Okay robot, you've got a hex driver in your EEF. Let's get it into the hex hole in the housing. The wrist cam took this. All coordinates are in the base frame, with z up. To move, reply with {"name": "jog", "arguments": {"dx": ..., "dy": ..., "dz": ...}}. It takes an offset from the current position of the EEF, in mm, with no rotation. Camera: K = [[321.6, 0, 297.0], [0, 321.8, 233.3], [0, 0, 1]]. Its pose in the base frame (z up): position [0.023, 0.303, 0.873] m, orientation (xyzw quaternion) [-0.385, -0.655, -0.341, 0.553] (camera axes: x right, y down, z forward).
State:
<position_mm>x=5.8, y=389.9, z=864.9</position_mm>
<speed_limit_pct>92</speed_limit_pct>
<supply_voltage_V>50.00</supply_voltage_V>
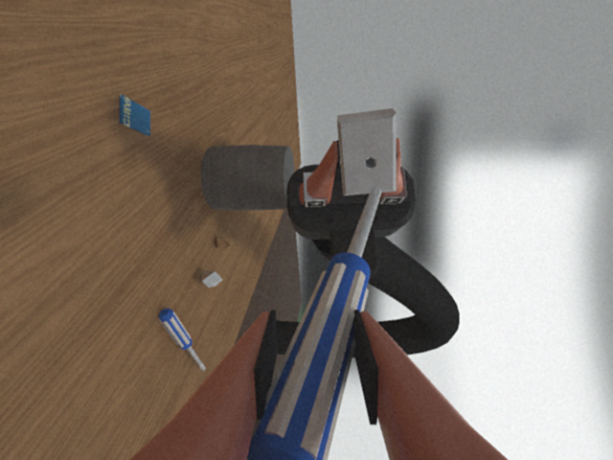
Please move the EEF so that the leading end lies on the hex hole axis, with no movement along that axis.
{"name": "jog", "arguments": {"dx": -4.6, "dy": -7.2, "dz": -2.4}}
